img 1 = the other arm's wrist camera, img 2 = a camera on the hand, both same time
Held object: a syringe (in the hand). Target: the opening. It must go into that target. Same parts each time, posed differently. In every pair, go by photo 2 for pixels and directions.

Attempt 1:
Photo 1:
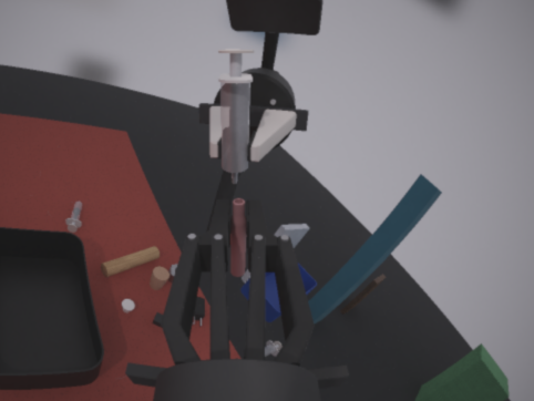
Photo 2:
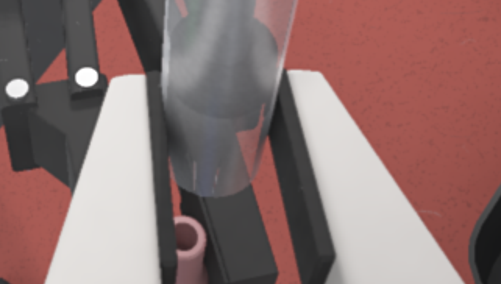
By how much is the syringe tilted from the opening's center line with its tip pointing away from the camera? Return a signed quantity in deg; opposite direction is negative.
0
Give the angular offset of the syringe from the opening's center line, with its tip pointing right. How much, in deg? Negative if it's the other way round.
0
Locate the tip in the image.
[204, 187]
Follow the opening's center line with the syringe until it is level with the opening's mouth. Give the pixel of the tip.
[198, 230]

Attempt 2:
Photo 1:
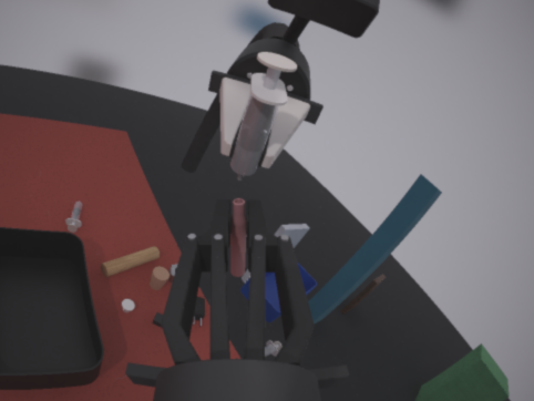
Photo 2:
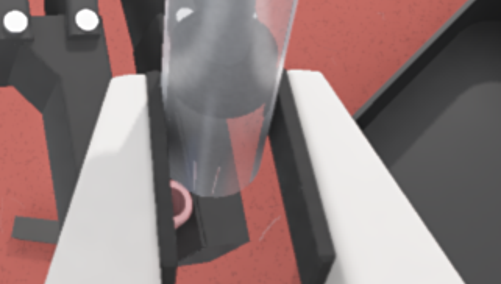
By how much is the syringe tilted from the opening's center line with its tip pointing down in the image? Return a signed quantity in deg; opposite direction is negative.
14
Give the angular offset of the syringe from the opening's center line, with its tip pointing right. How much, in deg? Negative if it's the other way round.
15
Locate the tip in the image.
[204, 187]
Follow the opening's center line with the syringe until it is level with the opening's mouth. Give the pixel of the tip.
[173, 212]

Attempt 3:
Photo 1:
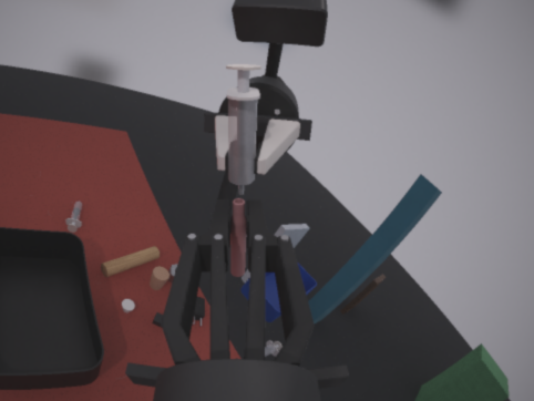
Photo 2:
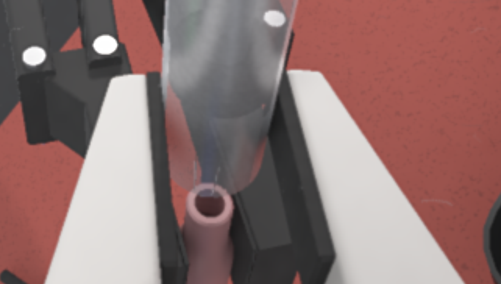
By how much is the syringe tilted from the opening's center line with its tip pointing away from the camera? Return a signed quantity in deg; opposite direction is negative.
0
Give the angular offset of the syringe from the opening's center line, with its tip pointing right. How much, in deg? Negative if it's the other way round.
0
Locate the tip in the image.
[204, 187]
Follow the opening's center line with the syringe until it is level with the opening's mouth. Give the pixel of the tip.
[201, 205]
